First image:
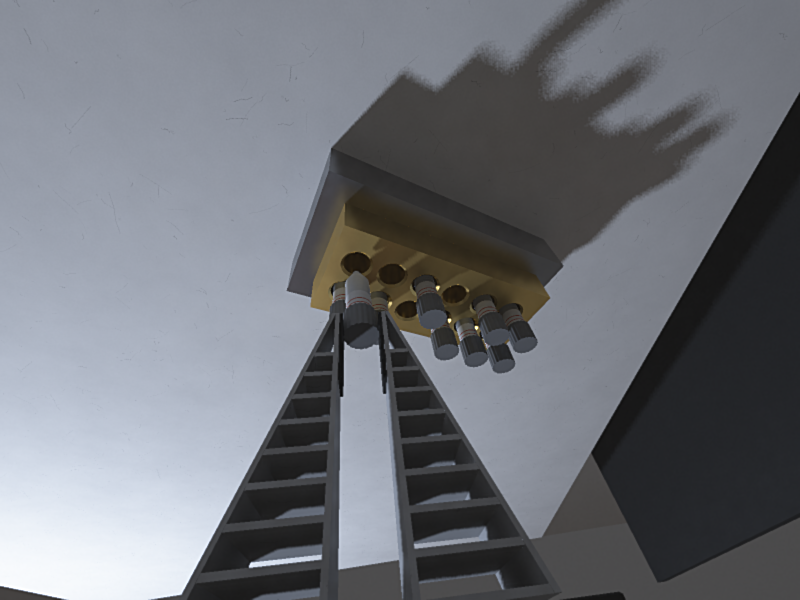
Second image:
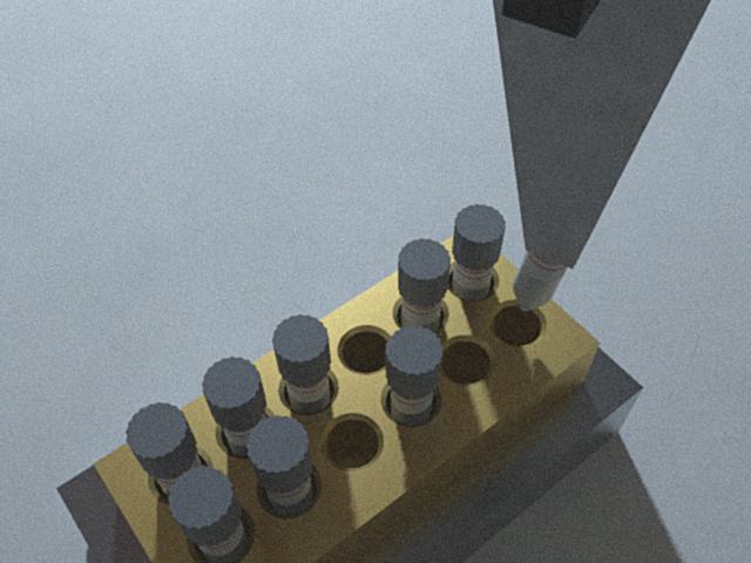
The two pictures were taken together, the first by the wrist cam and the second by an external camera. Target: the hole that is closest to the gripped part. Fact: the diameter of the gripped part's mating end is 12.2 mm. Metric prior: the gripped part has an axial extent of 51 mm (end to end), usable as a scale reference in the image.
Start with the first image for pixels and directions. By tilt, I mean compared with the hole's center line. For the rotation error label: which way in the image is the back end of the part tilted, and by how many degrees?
Right, 1.9°

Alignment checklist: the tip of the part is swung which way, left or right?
left

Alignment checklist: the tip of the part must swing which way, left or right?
right

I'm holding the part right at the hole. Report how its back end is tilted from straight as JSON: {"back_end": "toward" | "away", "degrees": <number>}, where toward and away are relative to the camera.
{"back_end": "toward", "degrees": 5.8}

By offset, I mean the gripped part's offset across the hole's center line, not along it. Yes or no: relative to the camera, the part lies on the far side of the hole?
No

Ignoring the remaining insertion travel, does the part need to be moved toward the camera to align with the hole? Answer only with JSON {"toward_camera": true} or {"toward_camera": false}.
{"toward_camera": false}

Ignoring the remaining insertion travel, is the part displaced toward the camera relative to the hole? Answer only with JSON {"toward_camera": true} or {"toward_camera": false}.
{"toward_camera": true}
